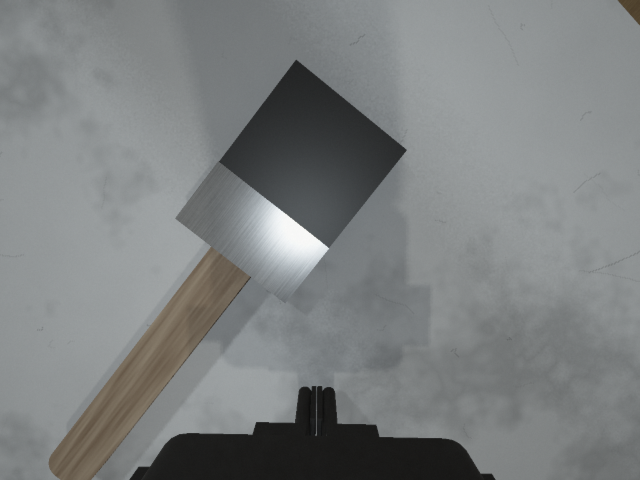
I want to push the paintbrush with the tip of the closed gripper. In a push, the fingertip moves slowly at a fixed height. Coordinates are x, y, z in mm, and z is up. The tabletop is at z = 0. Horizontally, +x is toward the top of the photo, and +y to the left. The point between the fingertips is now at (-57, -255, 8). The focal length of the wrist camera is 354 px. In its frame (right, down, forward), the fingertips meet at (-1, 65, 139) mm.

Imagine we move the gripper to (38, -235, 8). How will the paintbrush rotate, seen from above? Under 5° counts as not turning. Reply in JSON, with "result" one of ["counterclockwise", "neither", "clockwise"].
{"result": "counterclockwise"}
